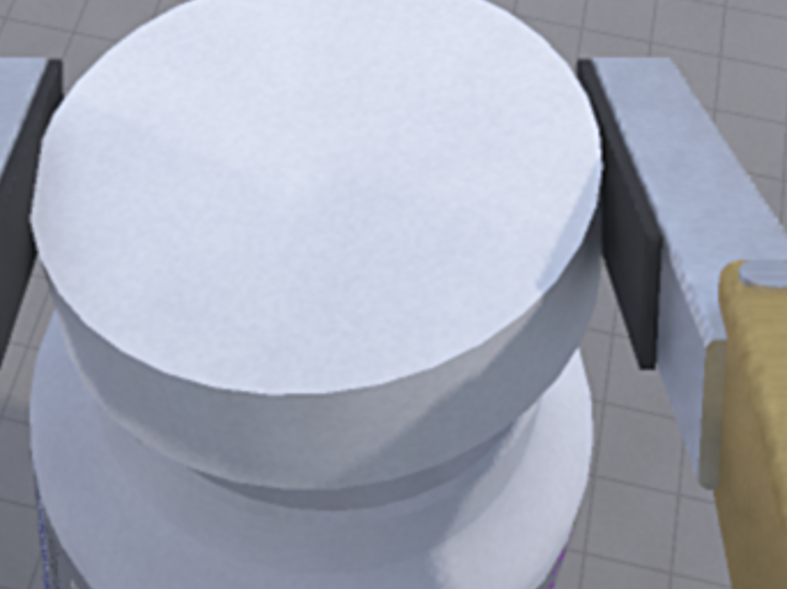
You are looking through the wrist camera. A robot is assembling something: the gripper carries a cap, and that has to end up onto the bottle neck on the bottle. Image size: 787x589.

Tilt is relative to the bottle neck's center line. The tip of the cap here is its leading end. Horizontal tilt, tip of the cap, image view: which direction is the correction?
Left

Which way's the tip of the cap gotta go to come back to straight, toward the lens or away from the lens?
Away

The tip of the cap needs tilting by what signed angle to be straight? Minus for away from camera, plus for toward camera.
-5.2°
